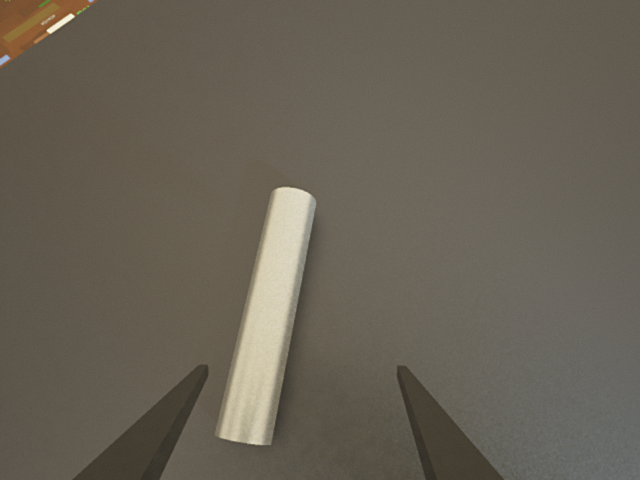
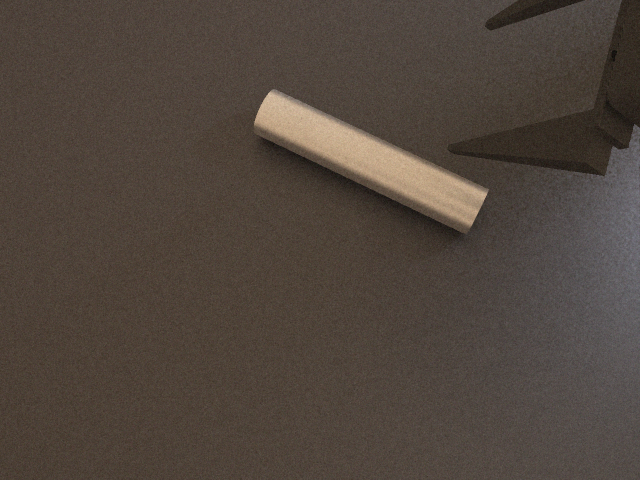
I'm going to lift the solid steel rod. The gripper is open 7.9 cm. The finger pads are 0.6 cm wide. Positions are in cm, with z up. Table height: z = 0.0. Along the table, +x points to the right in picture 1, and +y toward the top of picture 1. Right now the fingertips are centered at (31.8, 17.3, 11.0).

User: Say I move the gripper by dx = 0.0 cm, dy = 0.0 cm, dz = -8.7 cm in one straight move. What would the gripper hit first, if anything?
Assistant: The solid steel rod

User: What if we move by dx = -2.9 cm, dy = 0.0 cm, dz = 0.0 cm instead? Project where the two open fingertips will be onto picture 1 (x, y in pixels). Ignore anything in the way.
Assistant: (140, 369) and (328, 370)

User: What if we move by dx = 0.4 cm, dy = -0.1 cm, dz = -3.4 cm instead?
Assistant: (234, 376) and (394, 376)

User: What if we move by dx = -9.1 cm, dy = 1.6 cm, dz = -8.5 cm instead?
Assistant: (101, 354) and (227, 354)
